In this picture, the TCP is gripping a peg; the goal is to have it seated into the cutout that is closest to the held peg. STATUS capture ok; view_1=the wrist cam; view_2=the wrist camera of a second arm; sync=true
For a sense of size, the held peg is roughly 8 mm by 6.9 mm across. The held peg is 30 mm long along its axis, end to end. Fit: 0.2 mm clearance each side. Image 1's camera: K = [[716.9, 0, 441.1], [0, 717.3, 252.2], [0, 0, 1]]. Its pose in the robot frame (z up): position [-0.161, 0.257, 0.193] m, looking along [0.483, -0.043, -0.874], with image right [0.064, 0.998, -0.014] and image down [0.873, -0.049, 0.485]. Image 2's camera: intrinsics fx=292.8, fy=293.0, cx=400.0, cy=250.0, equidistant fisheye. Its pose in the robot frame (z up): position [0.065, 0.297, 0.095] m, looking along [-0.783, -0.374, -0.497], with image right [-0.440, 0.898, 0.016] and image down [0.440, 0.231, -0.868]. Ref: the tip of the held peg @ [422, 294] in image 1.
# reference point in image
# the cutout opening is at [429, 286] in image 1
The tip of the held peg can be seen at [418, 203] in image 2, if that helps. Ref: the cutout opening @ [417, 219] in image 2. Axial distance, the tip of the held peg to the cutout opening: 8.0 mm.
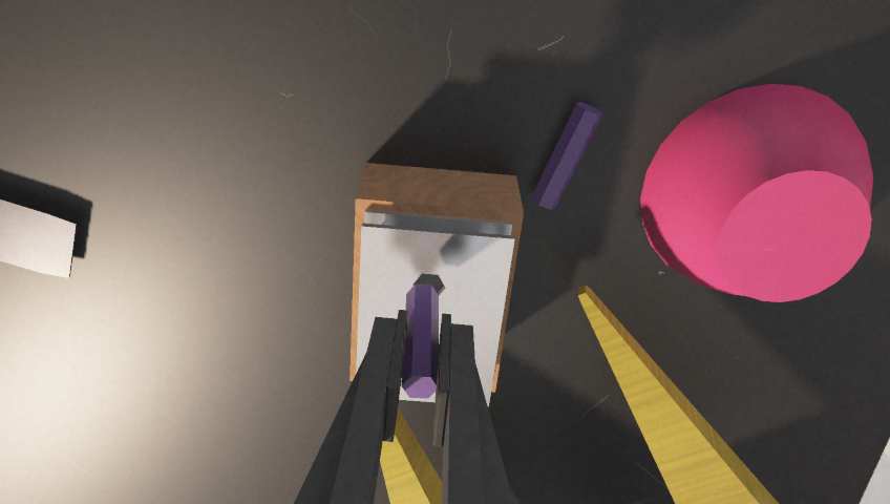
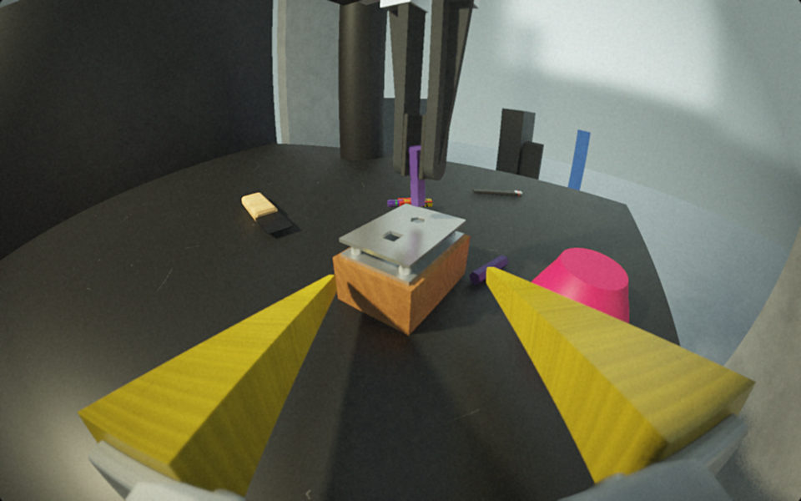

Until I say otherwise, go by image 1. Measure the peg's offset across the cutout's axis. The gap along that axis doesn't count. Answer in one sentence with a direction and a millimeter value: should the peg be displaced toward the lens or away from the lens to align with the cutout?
It should be displaced 2 mm away from the lens.
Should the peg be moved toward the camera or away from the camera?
away from the camera
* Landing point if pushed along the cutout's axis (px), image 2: [417, 217]
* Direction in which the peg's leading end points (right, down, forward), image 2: [0.05, 0.79, 0.62]
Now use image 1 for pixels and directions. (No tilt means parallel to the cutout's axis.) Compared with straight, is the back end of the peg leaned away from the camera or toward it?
Away from the camera
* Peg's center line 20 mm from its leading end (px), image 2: [417, 167]
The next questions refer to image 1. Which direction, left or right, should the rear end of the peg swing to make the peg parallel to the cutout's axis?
Left
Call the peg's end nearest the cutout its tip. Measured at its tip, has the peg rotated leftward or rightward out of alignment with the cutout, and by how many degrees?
Leftward, 2°
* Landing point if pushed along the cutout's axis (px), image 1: [423, 278]
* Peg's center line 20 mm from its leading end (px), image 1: [420, 353]
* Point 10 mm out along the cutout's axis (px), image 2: [418, 201]
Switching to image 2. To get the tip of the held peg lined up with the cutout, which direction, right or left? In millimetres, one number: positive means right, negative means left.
0
